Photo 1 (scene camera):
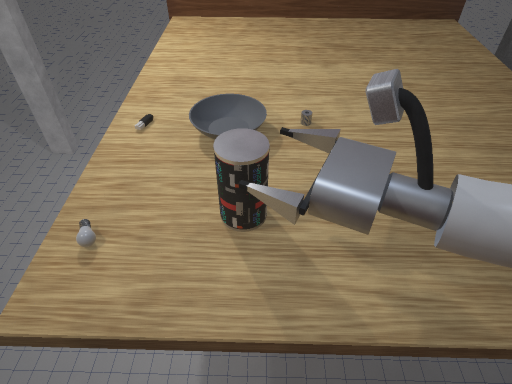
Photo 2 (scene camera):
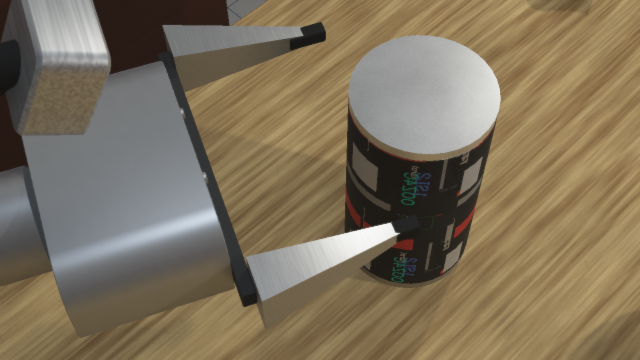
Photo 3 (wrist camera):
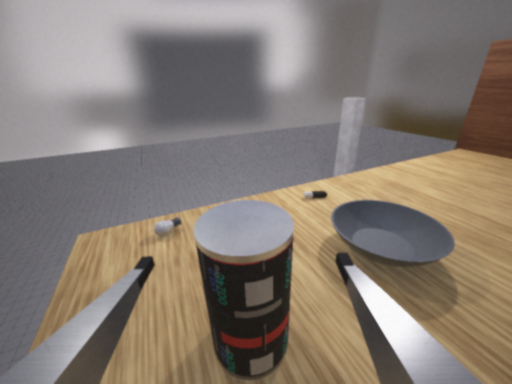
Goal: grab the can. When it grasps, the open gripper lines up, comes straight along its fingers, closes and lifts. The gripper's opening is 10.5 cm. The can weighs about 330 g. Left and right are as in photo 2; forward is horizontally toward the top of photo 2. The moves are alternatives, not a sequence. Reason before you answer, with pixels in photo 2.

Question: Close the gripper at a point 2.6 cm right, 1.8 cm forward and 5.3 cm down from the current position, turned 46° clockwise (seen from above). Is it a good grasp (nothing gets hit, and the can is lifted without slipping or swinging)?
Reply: Open fingertips: (370, 240) and (454, 82)
Their height above the table: 6.2 cm
Way in: clear.
The fingers overlap it by 3.0 cm from their tips.
Width at the pads: 6.5 cm
Once gripped, the pads press on it about 5° from head-on.
Weight: about 330 g
Center of mass: (413, 170)
The pads can hold that.
Answer: Yes

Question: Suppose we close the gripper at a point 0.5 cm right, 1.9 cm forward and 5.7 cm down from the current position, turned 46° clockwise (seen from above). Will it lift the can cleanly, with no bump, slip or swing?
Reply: Open fingertips: (326, 242) and (414, 85)
Their height above the table: 5.8 cm
Way in: clear.
The fingers overlap it by 1.2 cm from their tips.
They meet a corner or a slope.
That's too steep for friction to hold.
Answer: No

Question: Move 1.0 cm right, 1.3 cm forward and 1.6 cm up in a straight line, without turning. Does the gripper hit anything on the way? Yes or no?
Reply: Path of the gripper's tip: (367, 121) to (390, 75)
Height above the table: 11.5 cm to 13.0 cm
Nothing is in the way.
Answer: No

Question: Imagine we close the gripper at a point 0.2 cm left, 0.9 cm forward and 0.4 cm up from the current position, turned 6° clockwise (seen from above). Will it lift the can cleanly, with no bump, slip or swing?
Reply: Open fingertips: (332, 14) and (395, 198)
Their height above the table: 11.8 cm
Way in: clear.
The fingers overlap it by 0.7 cm from their tips.
They meet a corner or a slope.
That's too steep for friction to hold.
Answer: No

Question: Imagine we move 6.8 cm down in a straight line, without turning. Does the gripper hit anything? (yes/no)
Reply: Path of the gripper's tip: (367, 121) to (362, 204)
Height above the table: 11.5 cm to 4.6 cm
Nothing is in the way.
Answer: no

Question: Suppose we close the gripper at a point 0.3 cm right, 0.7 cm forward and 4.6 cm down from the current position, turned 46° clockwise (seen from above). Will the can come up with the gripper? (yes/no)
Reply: Open fingertips: (320, 254) and (412, 90)
Their height above the table: 6.9 cm
Way in: clear.
The fingers overlap it by 1.5 cm from their tips.
They meet a corner or a slope.
That's too steep for friction to hold.
Answer: no
